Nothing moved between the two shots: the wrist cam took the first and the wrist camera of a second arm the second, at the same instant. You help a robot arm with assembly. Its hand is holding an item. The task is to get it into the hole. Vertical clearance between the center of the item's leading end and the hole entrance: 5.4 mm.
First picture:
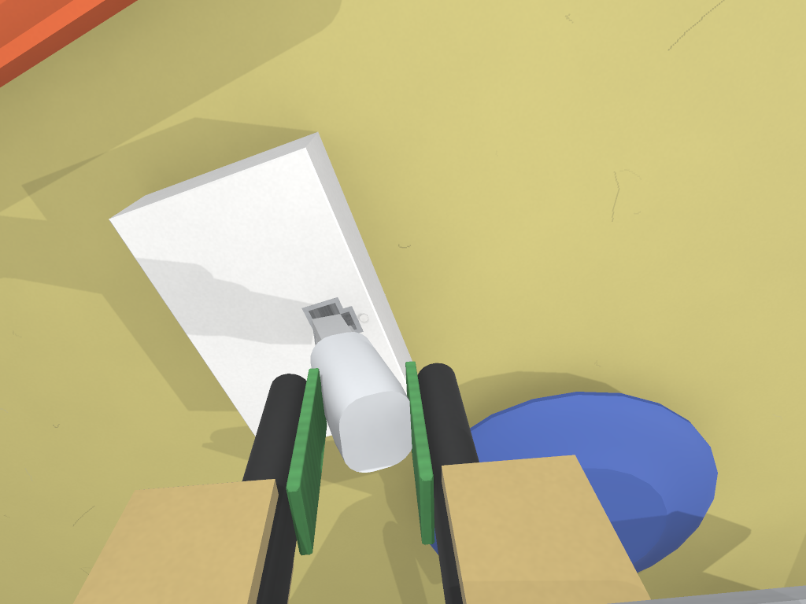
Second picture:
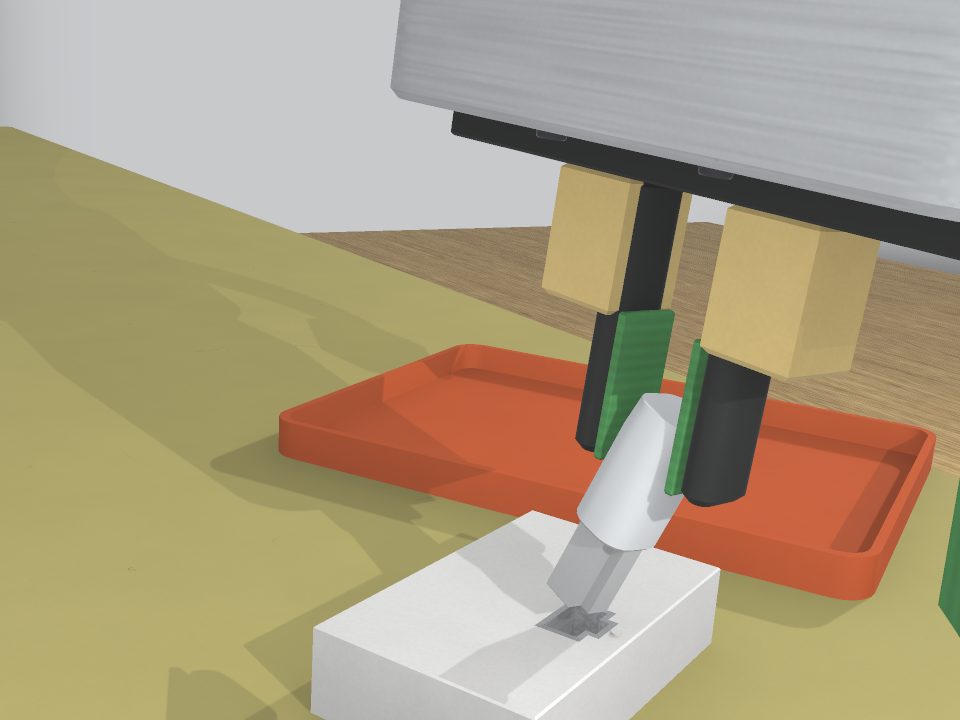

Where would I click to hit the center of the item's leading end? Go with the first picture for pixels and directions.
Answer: (328, 339)
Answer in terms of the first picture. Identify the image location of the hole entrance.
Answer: (331, 326)
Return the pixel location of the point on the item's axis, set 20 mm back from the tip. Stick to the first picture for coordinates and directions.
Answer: (348, 376)
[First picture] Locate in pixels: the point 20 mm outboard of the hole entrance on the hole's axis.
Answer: (319, 378)
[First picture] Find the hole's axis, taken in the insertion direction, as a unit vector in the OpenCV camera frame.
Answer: [-0.01, -0.49, 0.87]
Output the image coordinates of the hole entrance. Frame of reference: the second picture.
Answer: (576, 619)
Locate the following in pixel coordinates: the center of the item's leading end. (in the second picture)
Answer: (578, 593)
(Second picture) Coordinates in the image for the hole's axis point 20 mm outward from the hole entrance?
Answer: (585, 518)
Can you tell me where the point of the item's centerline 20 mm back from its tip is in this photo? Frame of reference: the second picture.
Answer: (627, 506)
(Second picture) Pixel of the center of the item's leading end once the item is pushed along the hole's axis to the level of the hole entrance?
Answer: (575, 619)
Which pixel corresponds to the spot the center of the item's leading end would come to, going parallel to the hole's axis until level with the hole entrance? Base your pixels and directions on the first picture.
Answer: (331, 327)
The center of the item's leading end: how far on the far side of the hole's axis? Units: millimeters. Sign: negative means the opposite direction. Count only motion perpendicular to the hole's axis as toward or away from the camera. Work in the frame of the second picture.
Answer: -0.1
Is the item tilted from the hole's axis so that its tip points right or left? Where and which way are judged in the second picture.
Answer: Left
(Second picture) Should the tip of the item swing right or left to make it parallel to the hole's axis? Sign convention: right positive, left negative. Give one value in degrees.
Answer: 21
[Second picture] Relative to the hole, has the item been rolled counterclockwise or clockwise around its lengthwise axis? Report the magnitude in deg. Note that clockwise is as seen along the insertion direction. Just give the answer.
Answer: 17 deg clockwise
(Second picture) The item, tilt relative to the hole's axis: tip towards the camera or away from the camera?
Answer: Away
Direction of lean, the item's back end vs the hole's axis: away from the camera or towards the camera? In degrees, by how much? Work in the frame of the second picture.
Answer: 7 deg towards
